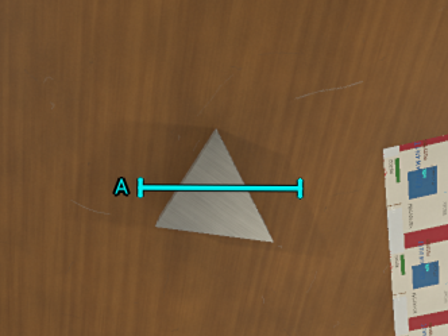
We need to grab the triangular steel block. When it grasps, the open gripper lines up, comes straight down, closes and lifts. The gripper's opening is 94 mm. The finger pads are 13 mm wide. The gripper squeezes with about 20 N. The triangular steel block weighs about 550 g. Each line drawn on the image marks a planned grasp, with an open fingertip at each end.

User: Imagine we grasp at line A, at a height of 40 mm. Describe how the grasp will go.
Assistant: The fingers miss it, and close on air.
